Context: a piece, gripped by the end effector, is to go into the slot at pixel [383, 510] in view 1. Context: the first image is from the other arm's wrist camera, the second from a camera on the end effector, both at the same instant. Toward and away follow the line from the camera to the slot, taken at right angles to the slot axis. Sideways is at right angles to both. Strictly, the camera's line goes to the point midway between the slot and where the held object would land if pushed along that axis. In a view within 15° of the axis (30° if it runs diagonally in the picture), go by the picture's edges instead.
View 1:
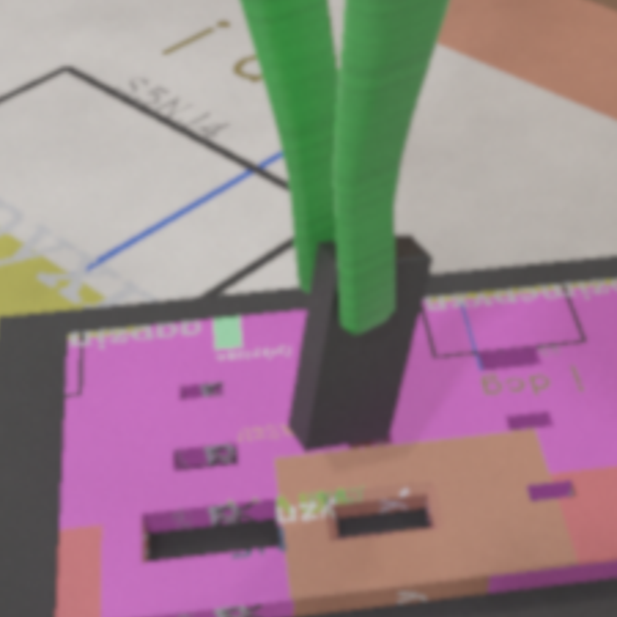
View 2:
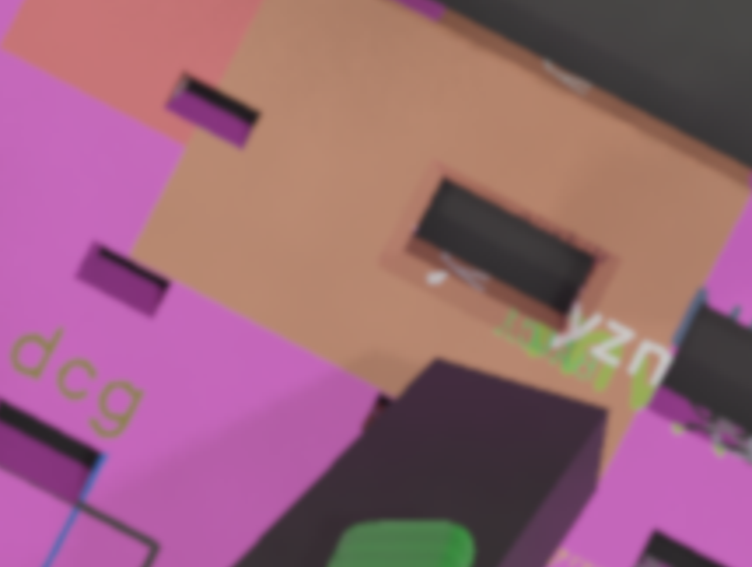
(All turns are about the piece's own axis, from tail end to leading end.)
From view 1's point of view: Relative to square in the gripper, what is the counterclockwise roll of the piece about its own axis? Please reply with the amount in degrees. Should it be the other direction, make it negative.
-9
